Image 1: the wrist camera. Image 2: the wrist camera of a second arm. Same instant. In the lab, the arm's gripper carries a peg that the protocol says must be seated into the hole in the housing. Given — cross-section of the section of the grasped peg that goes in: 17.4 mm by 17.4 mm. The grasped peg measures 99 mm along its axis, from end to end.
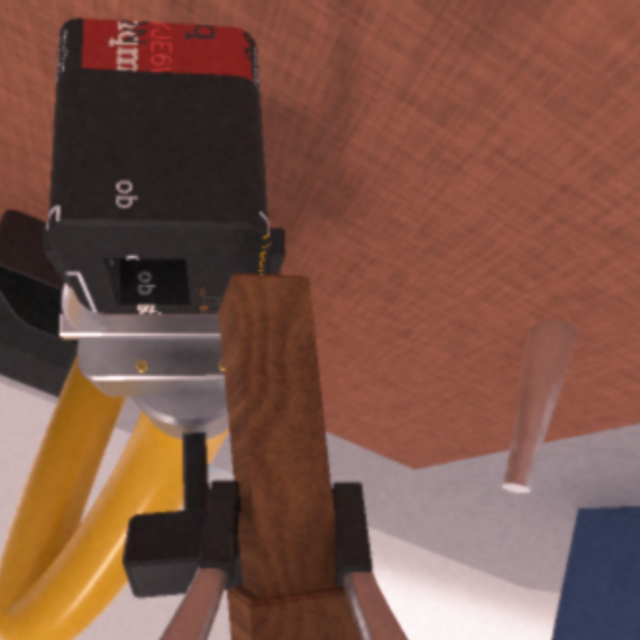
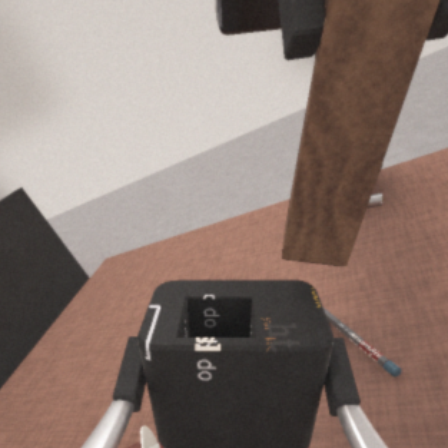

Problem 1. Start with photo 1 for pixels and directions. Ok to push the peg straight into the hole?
Not yet. Tilt the peg's back end 3° left and 8° to the near side, pivoting on its tip. Twist it 8° counterclockwise, as seen from its back end. Shift the peg 27.2 mm left and 16.2 mm to the far side. Then push it straight in.
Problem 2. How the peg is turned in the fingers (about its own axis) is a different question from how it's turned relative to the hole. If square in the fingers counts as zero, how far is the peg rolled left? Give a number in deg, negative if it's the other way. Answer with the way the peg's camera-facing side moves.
-17
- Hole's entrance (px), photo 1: [150, 285]
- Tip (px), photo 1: [260, 291]
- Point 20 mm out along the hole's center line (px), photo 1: [150, 353]
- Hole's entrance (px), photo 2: [217, 315]
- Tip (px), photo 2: [312, 248]
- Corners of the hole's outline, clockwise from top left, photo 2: [186, 297], [251, 297], [254, 336], [178, 336]
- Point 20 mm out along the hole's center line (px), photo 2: [215, 248]
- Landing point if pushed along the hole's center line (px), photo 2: [306, 287]
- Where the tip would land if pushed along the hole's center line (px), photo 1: [258, 244]
